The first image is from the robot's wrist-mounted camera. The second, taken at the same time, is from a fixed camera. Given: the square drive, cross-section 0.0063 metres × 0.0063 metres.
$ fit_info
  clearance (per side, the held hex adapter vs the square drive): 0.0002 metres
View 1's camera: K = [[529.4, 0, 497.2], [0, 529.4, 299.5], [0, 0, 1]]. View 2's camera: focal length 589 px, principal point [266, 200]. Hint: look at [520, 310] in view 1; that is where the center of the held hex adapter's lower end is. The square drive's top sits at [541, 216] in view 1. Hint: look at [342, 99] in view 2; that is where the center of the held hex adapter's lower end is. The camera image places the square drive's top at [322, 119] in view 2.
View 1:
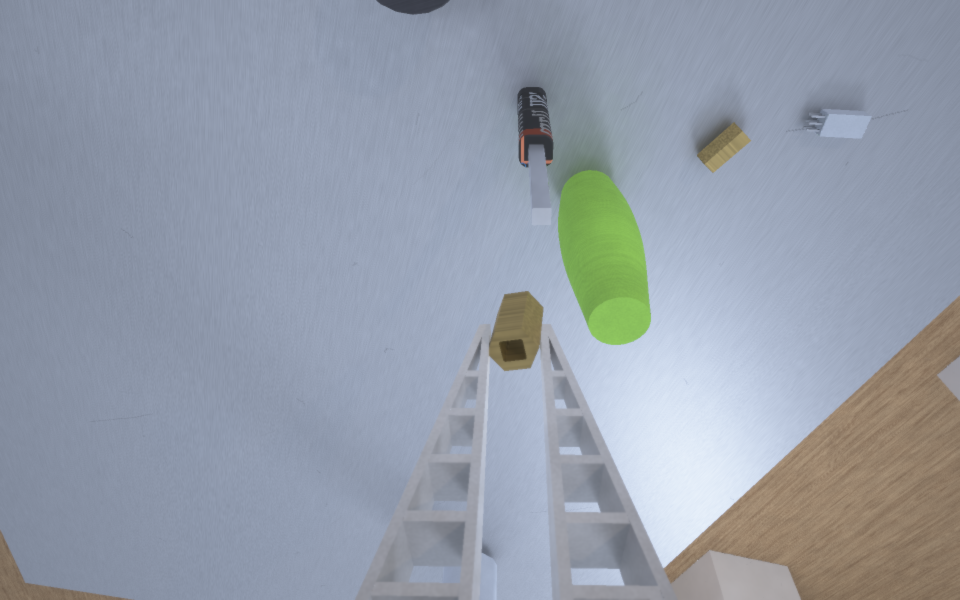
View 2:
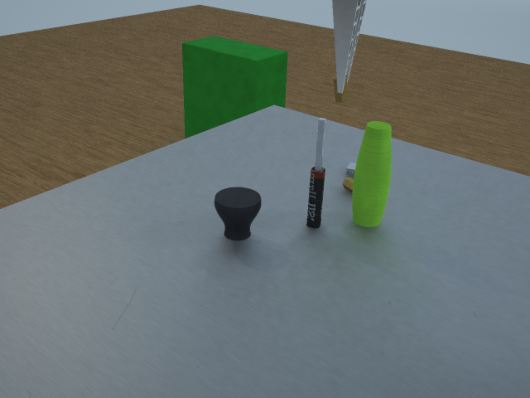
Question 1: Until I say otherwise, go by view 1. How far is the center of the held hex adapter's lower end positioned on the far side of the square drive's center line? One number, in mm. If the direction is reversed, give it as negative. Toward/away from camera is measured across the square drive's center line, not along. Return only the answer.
19.2

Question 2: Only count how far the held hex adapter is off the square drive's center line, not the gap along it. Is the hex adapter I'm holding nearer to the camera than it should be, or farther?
It's farther than it should be.

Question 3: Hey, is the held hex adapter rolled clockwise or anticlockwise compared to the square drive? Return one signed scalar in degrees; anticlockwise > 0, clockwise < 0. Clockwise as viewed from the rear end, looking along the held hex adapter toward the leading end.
12

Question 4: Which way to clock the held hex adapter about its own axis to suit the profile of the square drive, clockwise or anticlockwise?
Clockwise

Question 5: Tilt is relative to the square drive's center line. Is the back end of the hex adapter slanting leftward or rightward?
It slants leftward.

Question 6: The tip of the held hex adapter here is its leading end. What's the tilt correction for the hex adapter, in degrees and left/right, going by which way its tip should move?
5° left

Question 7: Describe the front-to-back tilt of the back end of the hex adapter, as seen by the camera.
Leaning toward the camera
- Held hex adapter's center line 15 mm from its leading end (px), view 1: [515, 334]
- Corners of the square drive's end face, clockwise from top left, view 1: [532, 208], [551, 207], [550, 225], [531, 225]
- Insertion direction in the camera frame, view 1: [0.02, -0.61, 0.80]
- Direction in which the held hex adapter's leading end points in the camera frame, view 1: [0.13, -0.46, 0.88]
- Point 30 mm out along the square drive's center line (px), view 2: [324, 90]
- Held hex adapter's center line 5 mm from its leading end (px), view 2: [341, 95]
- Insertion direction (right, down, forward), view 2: [-0.03, 0.89, 0.46]
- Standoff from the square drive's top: 24.8 mm
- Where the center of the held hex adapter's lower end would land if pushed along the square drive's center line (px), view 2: [339, 124]
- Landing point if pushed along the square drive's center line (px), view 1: [519, 266]
